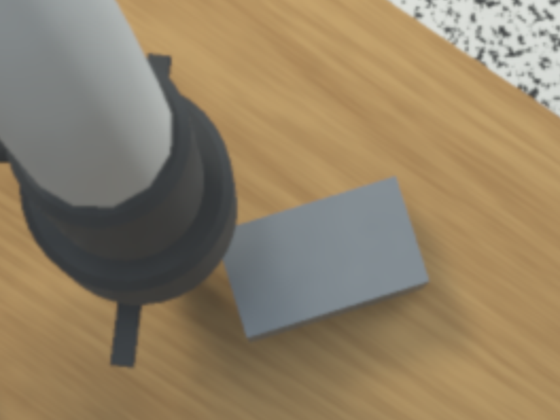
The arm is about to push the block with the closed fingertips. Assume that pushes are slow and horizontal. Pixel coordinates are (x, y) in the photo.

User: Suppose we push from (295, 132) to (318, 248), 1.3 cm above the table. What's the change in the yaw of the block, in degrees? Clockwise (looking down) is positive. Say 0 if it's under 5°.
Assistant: 0
